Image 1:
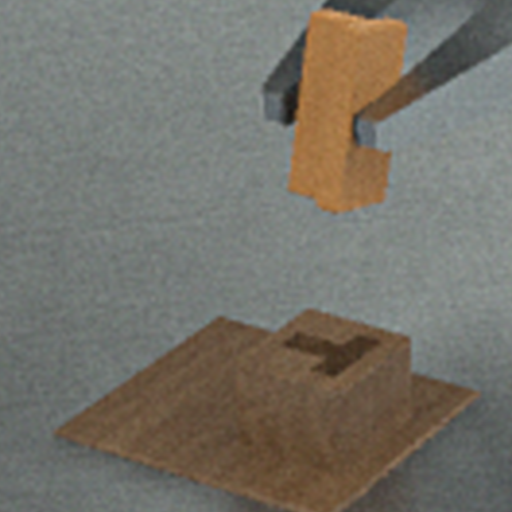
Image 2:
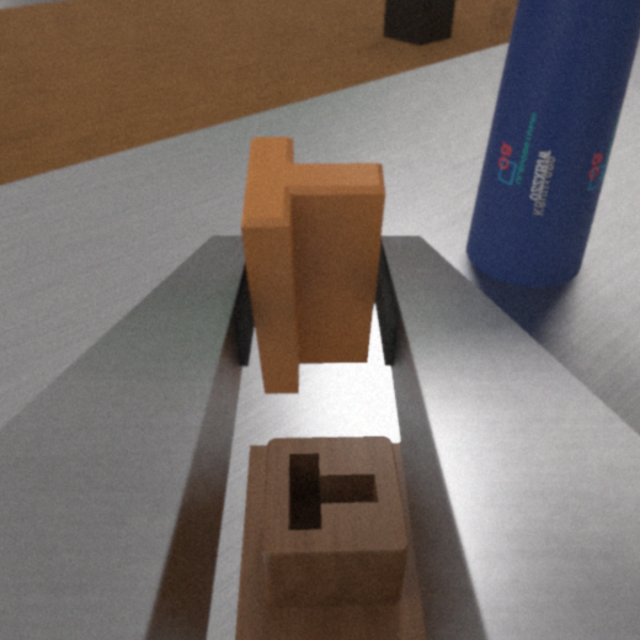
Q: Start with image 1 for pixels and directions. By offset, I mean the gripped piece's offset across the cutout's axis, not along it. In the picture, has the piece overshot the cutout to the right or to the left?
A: It has overshot to the right.

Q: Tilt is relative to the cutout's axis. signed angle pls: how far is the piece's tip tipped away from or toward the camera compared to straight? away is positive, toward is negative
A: -11°

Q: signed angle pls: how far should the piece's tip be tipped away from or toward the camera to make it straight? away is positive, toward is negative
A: +11°

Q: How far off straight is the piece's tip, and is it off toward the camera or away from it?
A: 11°, toward the camera

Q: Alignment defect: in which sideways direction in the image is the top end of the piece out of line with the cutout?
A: Right

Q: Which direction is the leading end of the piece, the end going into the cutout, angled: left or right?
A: left

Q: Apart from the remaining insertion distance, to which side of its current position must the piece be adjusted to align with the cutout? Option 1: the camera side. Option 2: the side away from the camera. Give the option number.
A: 2

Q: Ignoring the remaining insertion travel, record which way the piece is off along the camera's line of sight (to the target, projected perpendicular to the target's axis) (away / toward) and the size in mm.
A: Toward, 3 mm

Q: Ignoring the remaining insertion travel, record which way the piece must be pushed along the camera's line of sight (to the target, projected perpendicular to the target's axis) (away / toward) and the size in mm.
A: Away, 3 mm
